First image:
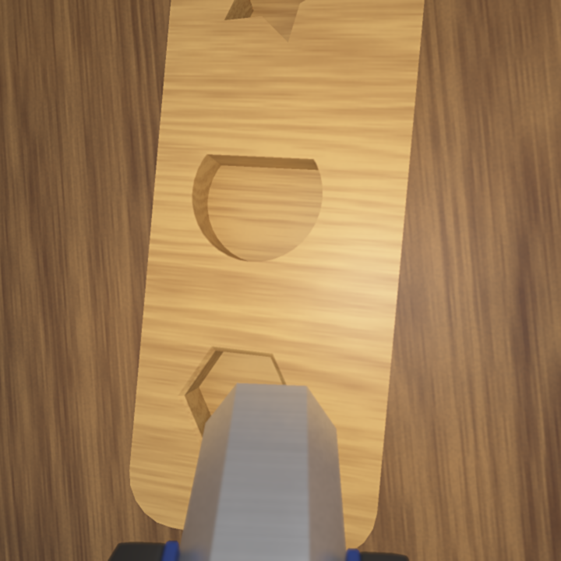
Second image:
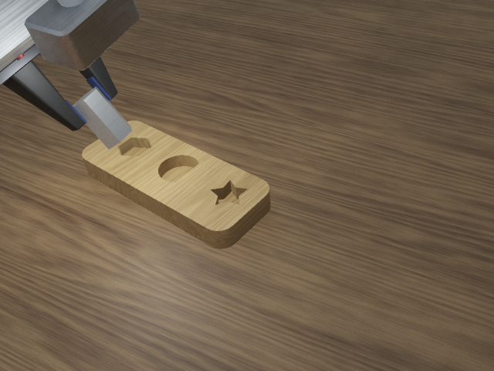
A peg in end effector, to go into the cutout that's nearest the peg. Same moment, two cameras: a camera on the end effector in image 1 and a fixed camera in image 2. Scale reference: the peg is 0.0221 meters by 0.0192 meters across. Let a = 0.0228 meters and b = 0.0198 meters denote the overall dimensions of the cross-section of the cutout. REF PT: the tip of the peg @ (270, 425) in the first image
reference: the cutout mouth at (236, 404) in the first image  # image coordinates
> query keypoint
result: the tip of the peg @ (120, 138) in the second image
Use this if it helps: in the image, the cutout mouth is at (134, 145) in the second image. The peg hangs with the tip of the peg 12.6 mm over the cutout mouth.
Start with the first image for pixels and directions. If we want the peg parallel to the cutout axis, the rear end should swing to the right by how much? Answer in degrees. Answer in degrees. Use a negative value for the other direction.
-7
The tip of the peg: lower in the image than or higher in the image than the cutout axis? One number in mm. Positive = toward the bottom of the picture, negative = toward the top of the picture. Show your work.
Leading end at (270, 425), cutout at (236, 404)
Gap along the axis ≈ 12.6 mm
Pushed straight in, it lands at (284, 407)
Its miss has a component of 1.4 px toward the bottom of the picture
Scale that way ≈ 5.11 px/mm
Offset = 1.4 / 5.11 = 0.3 mm
So: 0.3
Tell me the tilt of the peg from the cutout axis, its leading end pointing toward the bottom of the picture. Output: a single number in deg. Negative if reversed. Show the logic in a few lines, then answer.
Leading end at (270, 425)
20 mm back along its center line: (263, 542)
If it were straight, that would be at (238, 469)
The difference has a component of 82.8 px toward the bottom of the picture
At about 7.62 px/mm, that's 82.8 / 7.62 = 10.9 mm
Its rear end leans asin(10.9 / 20) = 33° that way, so its leading end points toward the top of the picture
So: -33
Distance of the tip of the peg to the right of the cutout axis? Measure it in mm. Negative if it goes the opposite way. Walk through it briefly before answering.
Leading end at (270, 425), cutout at (236, 404)
Gap along the axis ≈ 12.6 mm
Pushed straight in, it lands at (284, 407)
Its miss has a component of 47.6 px to the right
Scale that way ≈ 4.98 px/mm
Offset = 47.6 / 4.98 = 9.6 mm
So: 9.6
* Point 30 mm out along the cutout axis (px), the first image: (176, 455)
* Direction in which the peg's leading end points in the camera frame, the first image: [0.03, -0.54, 0.84]
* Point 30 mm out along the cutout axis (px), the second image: (124, 108)
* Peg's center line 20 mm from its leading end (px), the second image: (99, 114)
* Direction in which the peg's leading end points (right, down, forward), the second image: [0.58, 0.72, 0.38]
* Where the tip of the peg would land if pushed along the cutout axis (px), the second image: (124, 153)
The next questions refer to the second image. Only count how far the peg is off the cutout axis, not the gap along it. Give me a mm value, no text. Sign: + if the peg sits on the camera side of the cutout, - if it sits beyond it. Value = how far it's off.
5.8
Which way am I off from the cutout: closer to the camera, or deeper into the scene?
Closer to the camera.
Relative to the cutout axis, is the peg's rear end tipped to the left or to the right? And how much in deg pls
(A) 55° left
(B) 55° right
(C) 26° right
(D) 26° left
D
